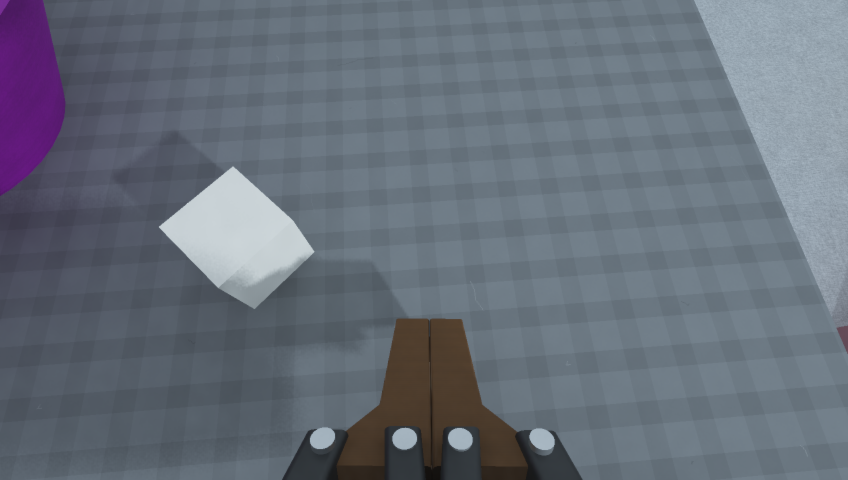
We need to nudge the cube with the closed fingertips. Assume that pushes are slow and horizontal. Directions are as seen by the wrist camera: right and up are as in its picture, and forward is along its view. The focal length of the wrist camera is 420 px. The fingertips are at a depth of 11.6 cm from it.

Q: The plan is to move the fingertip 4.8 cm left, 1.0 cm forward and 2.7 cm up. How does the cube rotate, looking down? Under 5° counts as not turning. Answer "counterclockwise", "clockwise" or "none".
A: counterclockwise

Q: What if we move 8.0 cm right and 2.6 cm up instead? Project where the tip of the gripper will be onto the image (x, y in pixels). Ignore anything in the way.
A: [719, 245]
